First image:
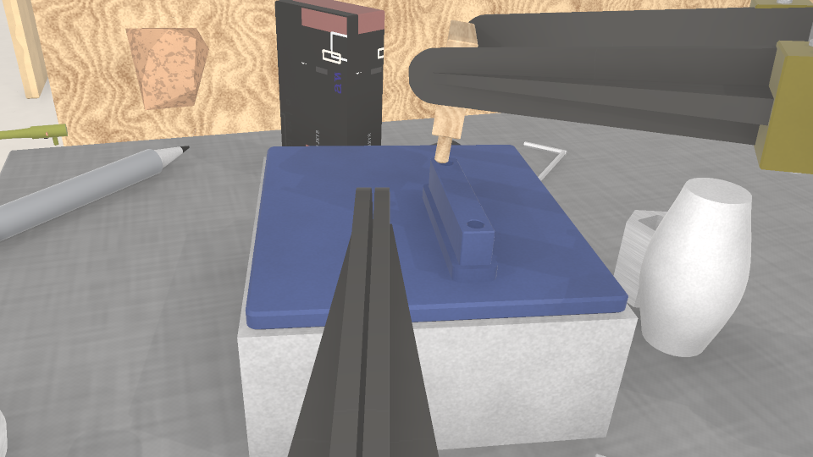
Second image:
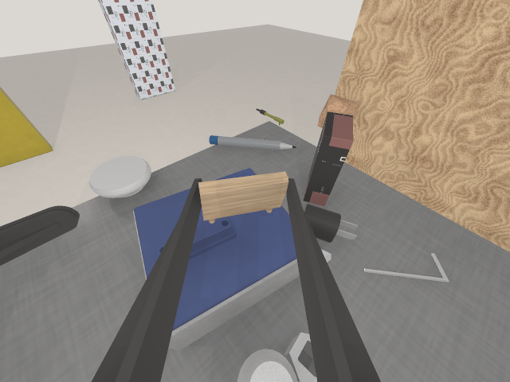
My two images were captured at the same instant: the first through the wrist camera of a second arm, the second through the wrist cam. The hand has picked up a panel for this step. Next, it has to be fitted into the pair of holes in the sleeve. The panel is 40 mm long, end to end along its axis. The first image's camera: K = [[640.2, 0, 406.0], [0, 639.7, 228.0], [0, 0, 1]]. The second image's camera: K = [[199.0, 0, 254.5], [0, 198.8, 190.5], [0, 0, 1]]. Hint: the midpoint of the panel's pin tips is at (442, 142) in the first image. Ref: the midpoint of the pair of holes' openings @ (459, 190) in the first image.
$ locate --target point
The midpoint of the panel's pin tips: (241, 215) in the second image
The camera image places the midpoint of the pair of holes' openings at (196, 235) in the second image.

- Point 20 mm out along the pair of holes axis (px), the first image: (464, 130)
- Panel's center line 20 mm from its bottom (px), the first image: (452, 88)
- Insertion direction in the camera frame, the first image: [-0.05, 0.88, 0.48]
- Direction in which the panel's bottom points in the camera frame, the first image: [-0.15, 0.90, 0.41]
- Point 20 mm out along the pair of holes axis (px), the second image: (189, 219)
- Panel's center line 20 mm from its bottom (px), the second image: (243, 200)
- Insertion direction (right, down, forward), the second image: [-0.02, 0.68, 0.73]
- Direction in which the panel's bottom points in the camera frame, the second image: [-0.13, 0.62, 0.77]
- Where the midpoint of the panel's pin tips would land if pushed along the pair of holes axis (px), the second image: (241, 217)
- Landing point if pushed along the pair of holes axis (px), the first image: (442, 148)
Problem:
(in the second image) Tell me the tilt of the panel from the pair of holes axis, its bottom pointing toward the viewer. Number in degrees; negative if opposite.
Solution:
-5
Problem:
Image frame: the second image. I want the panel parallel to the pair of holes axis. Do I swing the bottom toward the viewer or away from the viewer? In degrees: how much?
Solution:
5° toward
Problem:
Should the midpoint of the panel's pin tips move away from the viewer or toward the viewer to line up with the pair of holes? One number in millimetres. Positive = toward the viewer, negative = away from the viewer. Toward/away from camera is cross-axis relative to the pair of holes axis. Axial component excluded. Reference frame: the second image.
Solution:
6.8
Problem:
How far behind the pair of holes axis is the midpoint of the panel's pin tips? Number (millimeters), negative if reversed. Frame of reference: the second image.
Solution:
6.8
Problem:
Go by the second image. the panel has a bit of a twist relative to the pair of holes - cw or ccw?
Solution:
cw
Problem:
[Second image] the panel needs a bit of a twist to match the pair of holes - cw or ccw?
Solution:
ccw
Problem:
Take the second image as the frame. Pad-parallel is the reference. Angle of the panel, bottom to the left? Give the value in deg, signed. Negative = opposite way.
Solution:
7
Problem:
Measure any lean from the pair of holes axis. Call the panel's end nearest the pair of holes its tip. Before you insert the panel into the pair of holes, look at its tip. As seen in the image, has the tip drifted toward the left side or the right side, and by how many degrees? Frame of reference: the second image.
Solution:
The left side, 5 degrees
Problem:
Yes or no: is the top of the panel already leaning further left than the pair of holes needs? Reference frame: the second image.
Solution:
no
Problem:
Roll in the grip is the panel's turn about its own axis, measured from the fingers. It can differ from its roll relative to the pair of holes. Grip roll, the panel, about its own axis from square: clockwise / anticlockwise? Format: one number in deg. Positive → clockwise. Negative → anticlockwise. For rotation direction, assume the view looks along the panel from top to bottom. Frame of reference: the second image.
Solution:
-16
